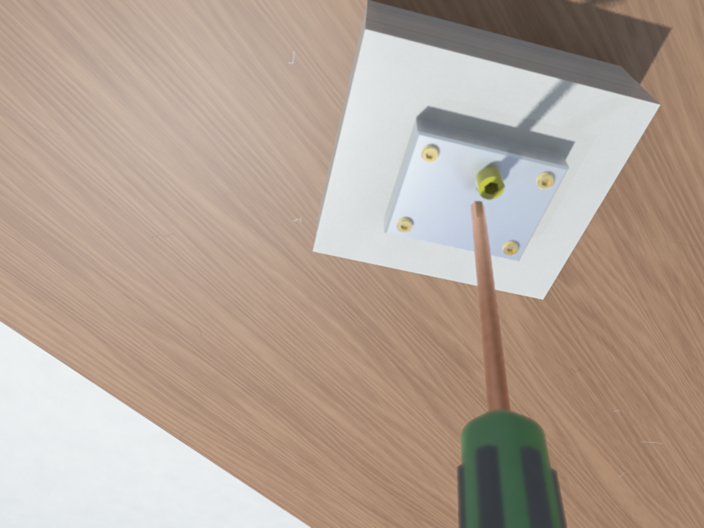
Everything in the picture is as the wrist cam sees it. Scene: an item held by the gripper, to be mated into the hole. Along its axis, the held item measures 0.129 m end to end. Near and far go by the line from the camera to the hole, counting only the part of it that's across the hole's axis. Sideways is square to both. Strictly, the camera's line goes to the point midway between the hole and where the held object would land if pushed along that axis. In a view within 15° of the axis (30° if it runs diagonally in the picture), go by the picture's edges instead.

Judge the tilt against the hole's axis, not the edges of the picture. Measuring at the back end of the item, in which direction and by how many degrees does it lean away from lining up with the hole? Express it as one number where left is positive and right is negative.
+4°
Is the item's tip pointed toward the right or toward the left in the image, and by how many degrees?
Toward the right, 4°
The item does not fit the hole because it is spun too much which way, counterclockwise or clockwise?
counterclockwise
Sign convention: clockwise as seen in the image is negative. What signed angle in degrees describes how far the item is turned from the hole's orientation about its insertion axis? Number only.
12
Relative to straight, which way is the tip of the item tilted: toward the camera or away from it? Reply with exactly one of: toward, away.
away
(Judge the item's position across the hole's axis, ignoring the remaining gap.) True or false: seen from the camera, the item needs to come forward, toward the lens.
True
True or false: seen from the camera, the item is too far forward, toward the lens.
False
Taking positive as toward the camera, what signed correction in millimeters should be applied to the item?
+4 mm
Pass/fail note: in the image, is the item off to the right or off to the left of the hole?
Off to the left
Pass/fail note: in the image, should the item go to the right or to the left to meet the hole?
To the right
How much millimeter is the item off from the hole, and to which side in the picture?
5 mm to the left
